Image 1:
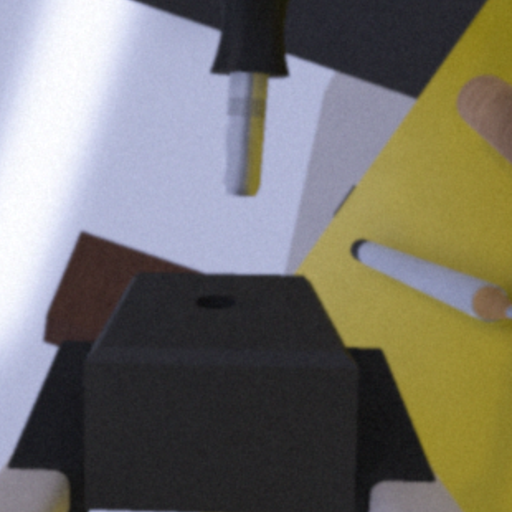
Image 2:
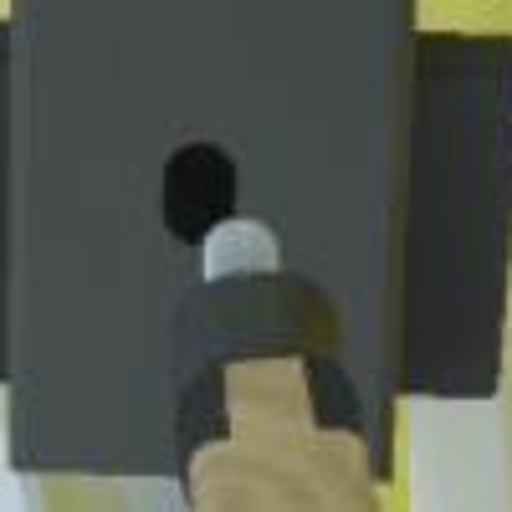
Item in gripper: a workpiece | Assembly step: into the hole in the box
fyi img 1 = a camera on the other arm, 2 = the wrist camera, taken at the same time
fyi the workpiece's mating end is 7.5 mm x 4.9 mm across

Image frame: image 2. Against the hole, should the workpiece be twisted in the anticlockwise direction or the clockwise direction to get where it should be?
clockwise
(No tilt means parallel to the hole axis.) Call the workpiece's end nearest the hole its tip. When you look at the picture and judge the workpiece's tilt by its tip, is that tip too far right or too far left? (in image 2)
The tip is too far left.
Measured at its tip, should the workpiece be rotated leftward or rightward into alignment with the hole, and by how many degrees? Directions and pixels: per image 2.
Rightward, 3°
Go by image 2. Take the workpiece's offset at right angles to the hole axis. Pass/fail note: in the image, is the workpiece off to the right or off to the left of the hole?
Off to the right
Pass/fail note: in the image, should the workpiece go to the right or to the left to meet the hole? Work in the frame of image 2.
To the left
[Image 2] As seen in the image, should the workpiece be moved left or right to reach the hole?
Left
